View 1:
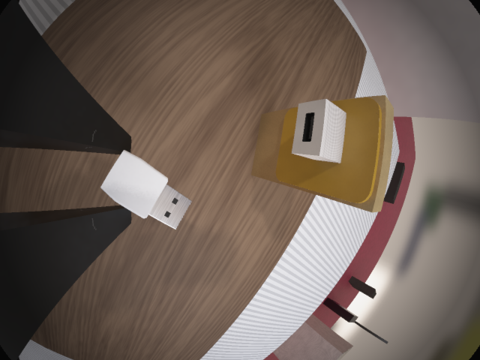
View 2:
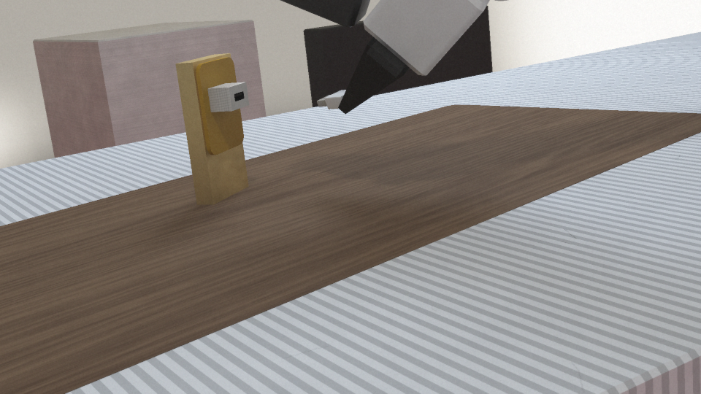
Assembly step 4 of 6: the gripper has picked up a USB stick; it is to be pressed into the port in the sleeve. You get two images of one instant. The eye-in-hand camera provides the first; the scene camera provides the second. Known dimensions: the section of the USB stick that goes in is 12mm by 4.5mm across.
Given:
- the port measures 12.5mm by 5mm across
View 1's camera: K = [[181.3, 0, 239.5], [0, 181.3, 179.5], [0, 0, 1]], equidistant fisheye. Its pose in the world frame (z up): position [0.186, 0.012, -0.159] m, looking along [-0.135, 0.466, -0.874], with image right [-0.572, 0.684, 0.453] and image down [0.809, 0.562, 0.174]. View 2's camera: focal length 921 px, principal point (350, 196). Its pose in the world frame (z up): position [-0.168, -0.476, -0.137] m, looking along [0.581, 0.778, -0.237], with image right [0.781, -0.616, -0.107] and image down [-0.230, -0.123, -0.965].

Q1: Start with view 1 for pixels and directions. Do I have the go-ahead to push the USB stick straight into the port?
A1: No. Swing the USB stick's rear end 29 degrees toward the bottom of the picture and 8 degrees to the far side, pivoting on its tip. Roll it 10 degrees clockwise, as seen from its rear end. Shift the USB stick 41 mm toward the top of the picture and 13 mm to the near side. Then guide it straight in.
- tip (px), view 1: (181, 214)
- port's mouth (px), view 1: (308, 126)
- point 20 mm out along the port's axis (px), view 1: (270, 111)
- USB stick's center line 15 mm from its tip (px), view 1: (147, 192)
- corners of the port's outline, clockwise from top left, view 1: (305, 113), (314, 112), (311, 141), (302, 141)
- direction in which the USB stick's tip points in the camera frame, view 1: [0.63, 0.54, 0.55]
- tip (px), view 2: (324, 100)
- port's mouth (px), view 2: (239, 96)
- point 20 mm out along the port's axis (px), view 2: (265, 94)
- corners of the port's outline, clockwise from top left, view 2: (234, 94), (243, 91), (244, 98), (235, 101)
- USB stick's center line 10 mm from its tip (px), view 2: (332, 100)
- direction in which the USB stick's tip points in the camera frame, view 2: [-0.60, -0.02, 0.80]
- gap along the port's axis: 42 mm
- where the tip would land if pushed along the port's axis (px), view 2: (270, 103)
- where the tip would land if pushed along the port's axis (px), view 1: (273, 215)
